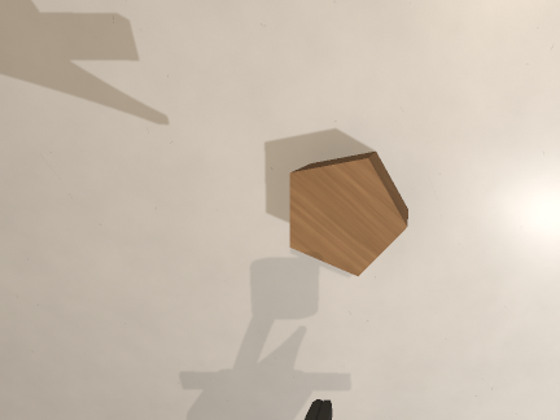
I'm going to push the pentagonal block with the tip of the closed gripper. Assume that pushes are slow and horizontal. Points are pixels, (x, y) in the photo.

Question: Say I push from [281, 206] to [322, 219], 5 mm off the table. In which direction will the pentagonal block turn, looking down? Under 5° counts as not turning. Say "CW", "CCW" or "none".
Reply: CCW
